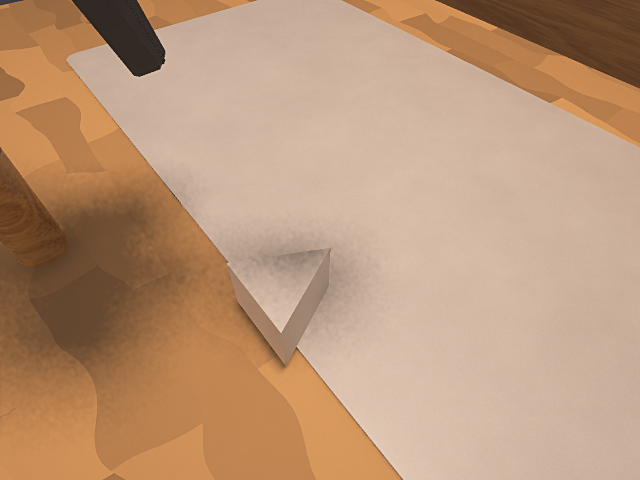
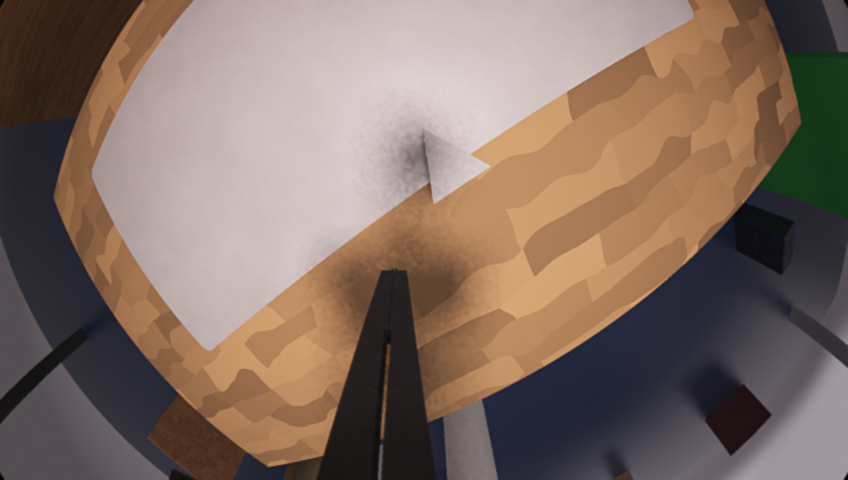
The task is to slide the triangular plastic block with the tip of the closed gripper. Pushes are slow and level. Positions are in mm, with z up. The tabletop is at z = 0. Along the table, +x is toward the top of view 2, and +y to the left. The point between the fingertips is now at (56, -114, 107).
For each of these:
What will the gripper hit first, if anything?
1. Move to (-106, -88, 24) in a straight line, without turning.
The cylinder
